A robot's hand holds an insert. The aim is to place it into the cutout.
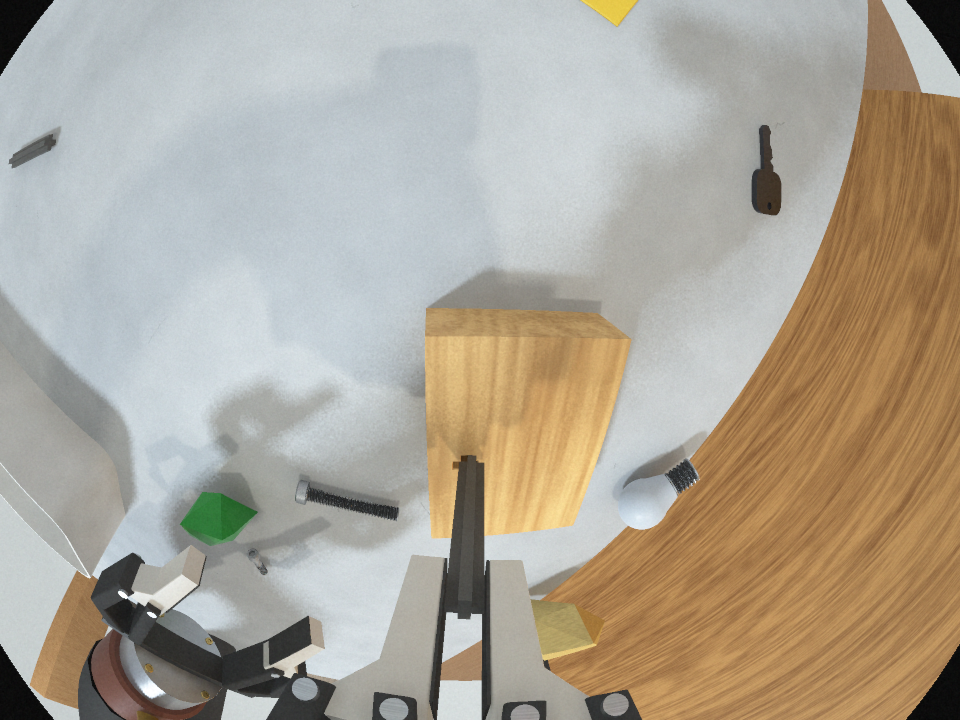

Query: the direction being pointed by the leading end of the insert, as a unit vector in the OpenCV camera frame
[0.01, -0.31, 0.95]
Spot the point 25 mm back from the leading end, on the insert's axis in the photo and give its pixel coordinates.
(469, 512)
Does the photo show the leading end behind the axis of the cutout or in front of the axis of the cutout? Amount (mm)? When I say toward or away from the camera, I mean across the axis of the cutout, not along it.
in front, 3 mm
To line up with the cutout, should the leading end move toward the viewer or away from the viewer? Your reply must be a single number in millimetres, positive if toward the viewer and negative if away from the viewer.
-3
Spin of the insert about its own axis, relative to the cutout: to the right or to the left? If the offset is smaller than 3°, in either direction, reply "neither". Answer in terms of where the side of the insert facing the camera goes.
neither
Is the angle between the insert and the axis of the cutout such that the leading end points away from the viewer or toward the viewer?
away
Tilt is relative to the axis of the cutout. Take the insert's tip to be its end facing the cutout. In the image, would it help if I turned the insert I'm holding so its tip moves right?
No
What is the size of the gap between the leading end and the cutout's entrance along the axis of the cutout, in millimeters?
4 mm
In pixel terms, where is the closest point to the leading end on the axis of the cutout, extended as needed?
(466, 472)
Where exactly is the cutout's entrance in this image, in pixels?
(465, 465)
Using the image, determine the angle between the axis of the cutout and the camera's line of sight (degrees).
44°
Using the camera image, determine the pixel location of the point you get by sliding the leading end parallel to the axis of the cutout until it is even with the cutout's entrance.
(470, 458)
